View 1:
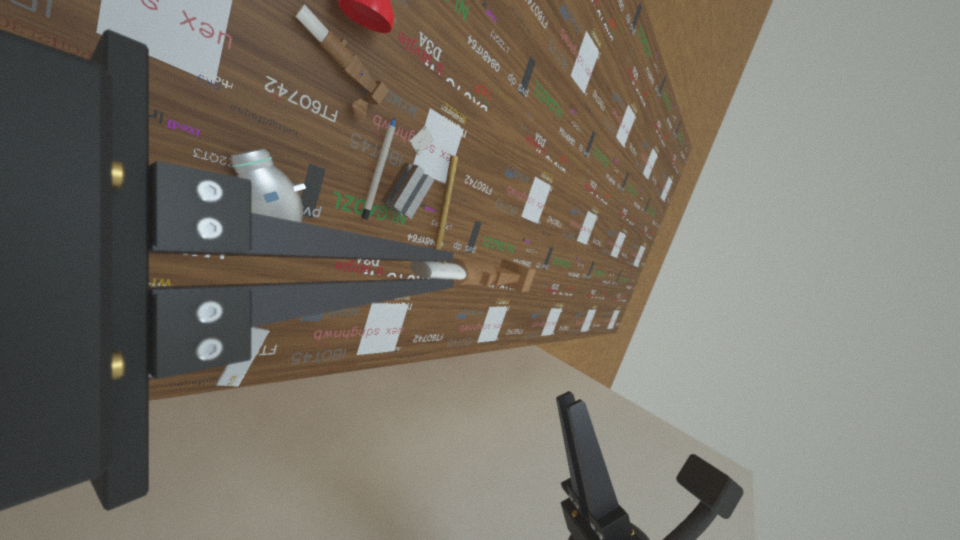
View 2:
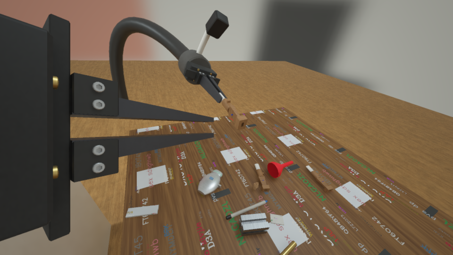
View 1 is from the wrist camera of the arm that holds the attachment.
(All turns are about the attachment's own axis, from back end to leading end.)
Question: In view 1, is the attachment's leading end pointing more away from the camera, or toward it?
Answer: away
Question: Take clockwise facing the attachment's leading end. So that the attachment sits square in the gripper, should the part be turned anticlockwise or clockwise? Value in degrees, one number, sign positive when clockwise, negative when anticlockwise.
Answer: 20
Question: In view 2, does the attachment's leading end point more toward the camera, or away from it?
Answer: toward
